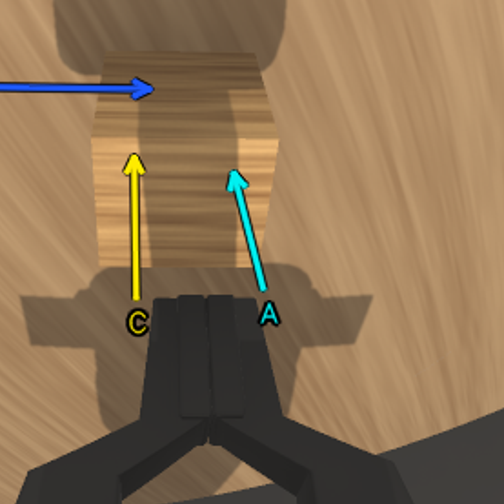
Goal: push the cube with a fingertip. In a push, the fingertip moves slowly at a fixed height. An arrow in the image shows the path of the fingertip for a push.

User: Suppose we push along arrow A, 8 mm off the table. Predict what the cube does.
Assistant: It slides, and turns counterclockwise by about 15° (seen from above).
